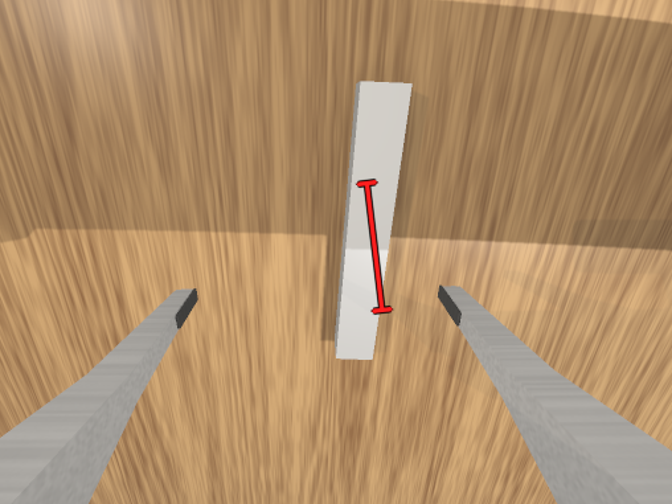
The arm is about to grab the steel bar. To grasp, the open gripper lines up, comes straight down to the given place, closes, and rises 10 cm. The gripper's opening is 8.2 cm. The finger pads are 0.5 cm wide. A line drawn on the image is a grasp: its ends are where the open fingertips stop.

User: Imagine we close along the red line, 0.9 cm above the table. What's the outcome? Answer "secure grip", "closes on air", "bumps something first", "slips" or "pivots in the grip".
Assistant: bumps something first
